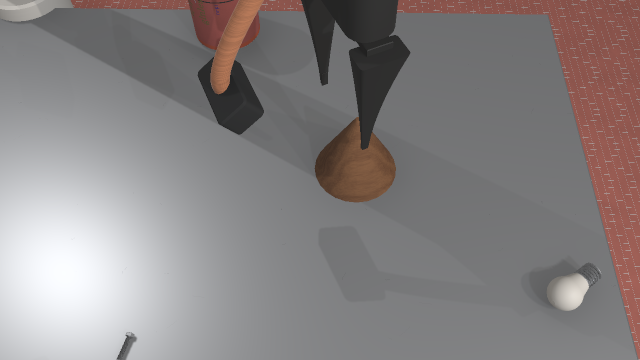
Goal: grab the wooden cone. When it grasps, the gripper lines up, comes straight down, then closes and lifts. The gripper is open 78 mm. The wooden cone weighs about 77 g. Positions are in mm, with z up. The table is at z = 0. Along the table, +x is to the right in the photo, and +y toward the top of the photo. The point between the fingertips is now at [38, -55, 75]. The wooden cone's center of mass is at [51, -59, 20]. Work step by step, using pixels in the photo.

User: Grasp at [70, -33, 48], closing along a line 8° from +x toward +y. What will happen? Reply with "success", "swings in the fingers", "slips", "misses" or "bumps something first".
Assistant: Open fingertips: [335, 120] and [417, 110]
Their height above the table: 48 mm
Way in: clear.
Between the pads: nothing. They close 5 mm to the side of it.
Answer: misses
